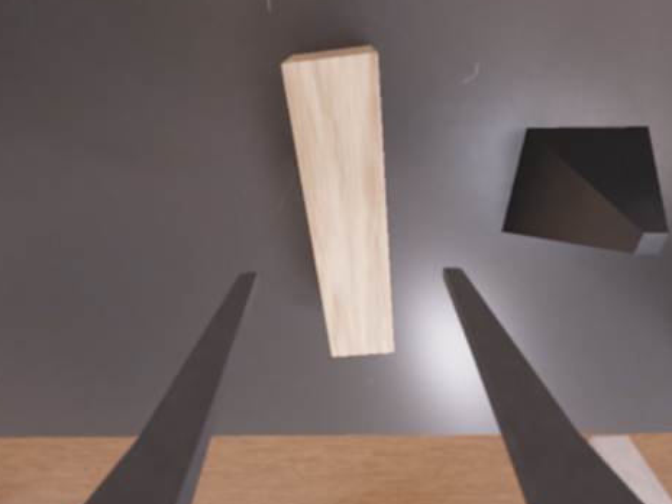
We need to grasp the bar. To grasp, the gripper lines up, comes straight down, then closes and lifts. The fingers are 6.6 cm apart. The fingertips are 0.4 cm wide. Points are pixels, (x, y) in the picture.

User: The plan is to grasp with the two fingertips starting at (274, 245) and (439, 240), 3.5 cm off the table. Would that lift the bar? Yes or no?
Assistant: No
